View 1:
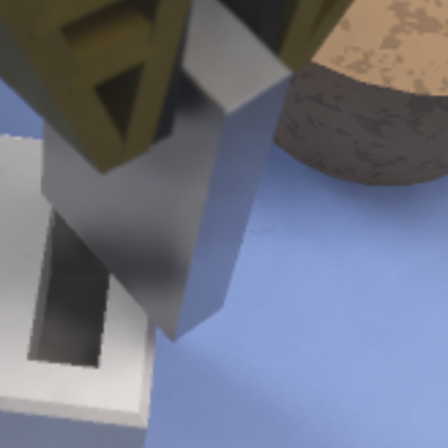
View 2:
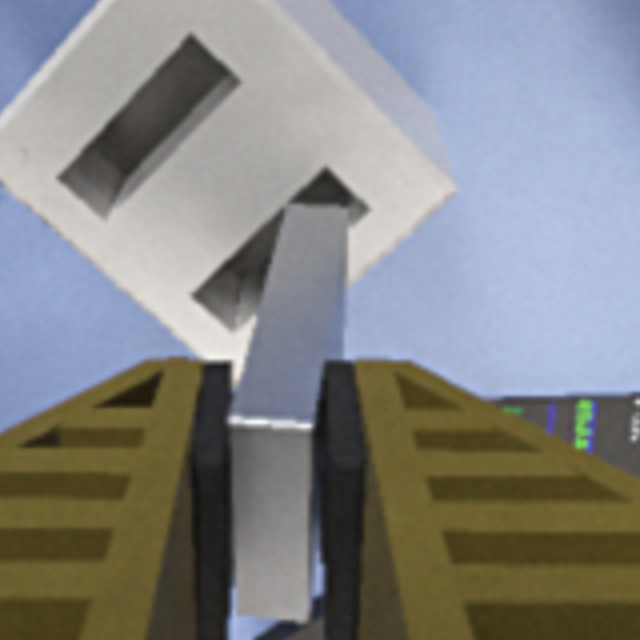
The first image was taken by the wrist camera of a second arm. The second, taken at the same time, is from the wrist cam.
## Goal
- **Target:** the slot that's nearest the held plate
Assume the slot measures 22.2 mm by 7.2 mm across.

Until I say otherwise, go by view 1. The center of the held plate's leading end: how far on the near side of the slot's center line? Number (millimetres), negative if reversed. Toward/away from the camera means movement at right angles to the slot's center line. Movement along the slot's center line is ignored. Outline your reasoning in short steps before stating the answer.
View 1: tip at (130,250), slot at (75,275)
View 2: tip at (316,293), slot at (277,253)
Let g be the gap along the axis, d the offset away from view 1's camera, and s the offset to the right in view 1
s ≈ 5.3 mm
In view 1 it looks 2.9 mm out along the axis: 0.59 g + 0.81 d - 0.03 s = 2.9
In view 2 it looks 3.9 mm out along the axis: 0.39 g - 0.73 d + 0.56 s = 3.9
Solving: g = 4.0 mm, d = 0.9 mm
Final answer: -0.9
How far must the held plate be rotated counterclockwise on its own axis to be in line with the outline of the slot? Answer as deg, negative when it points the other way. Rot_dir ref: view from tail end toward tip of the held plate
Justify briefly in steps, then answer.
Across its tip, its midline runs from (66,179) to (197,326)
Matched to the slot, that would run from (140,163) to (119,344)
So it's rolled about 44° counterclockwise
Final answer: -44
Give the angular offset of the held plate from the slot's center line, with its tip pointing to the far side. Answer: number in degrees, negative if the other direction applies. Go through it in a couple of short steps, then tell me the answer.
Tip at (130,250)
10 mm back along its center line: (137,198)
If it were straight, that would be at (138,187)
The difference has a component of 10.4 px to the near side
At about 8.04 px/mm, that's 10.4 / 8.04 = 1.3 mm
Its tail end leans asin(1.3 / 10) = 7° that way, so its tip points to the far side
Final answer: +7
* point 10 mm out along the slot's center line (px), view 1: (79,214)
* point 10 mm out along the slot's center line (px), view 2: (273,290)
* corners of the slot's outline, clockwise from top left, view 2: (188,295), (326,164), (372,209), (233,335)
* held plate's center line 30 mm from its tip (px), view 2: (283,465)
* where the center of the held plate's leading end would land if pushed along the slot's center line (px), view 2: (317,279)
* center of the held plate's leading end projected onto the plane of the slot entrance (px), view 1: (127,273)
